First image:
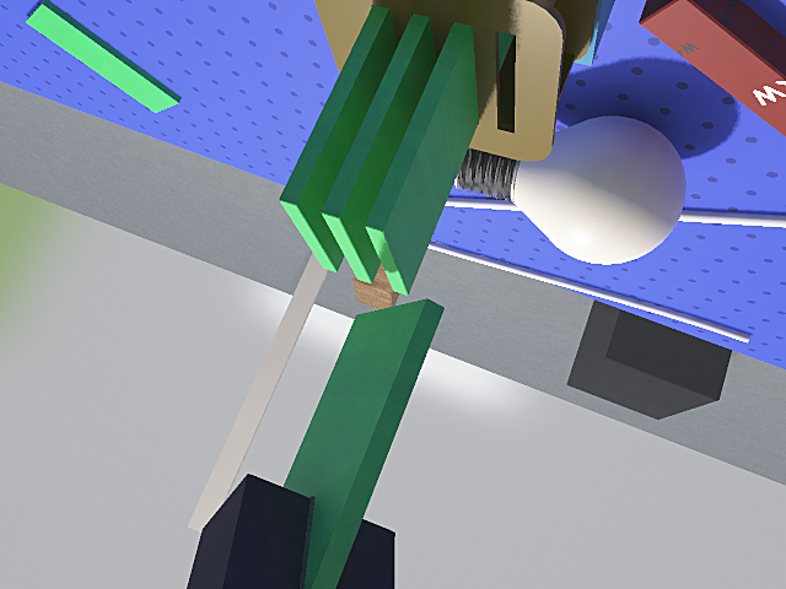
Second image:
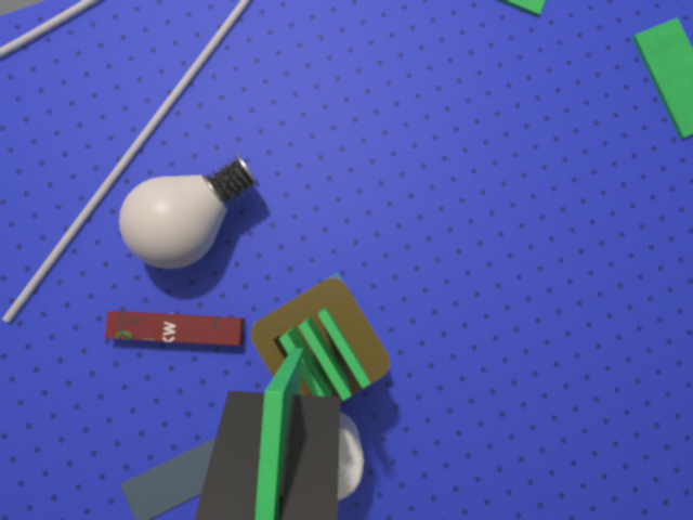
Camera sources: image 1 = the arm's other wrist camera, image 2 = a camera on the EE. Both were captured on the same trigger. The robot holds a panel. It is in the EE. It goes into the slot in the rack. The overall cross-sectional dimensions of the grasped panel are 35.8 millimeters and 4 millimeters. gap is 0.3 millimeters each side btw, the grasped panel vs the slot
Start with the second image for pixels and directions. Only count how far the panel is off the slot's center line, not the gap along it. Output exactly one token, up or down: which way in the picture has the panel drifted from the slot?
down

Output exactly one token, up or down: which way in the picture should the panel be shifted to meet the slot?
up

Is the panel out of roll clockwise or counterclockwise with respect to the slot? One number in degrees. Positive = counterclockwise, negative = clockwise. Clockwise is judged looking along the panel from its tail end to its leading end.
-35

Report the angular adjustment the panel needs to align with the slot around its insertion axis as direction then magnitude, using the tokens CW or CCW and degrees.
CCW 35
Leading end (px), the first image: (395,311)
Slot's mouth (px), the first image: (505,87)
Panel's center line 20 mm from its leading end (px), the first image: (358,402)
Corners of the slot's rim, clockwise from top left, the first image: (495,30), (515,35), (514,133), (497,129)
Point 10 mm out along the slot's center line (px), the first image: (491,122)
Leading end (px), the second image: (294,394)
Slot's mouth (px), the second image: (294,367)
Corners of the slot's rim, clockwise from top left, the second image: (272,339), (279,334), (315,394), (308,399)
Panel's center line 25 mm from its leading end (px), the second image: (289,410)
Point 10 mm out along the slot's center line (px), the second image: (292,370)
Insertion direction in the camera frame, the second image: [-0.04, 0.08, 1.00]
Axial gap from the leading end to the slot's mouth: 60 mm
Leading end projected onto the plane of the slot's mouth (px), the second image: (302,369)
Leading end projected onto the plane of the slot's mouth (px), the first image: (492,74)
